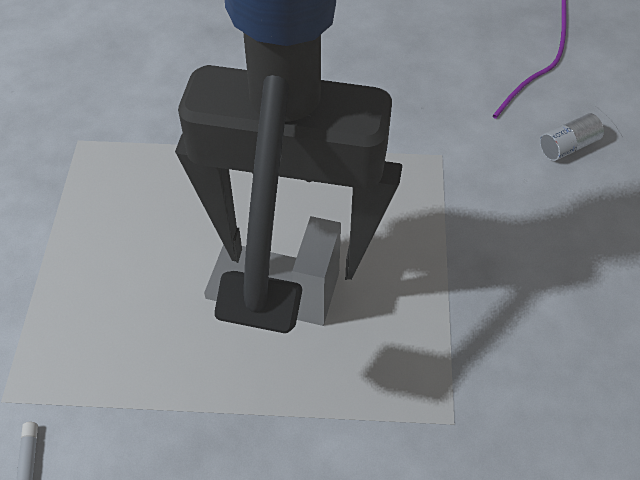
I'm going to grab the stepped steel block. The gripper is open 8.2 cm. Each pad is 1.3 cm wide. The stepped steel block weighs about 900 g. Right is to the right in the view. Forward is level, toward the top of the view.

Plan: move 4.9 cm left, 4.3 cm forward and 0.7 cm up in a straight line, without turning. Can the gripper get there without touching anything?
No
